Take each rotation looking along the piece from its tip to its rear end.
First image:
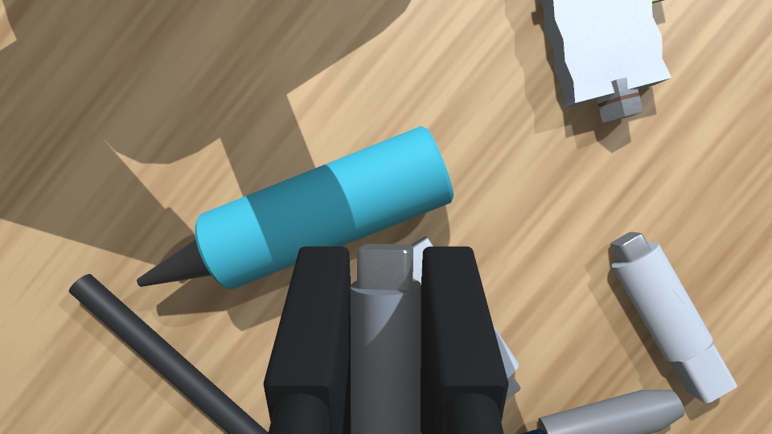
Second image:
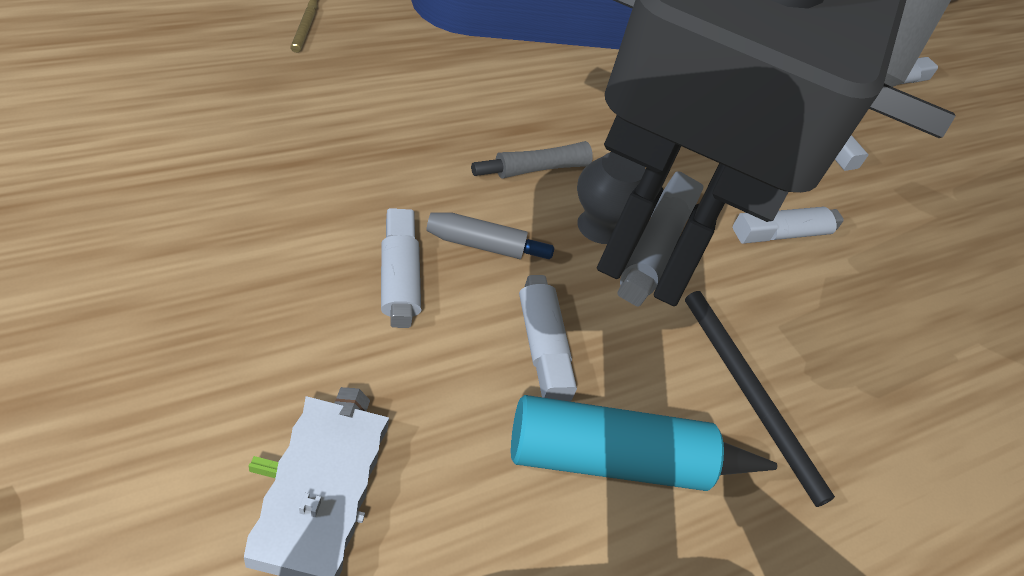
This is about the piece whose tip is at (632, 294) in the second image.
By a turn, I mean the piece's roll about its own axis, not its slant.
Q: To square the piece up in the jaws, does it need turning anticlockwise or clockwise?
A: anticlockwise
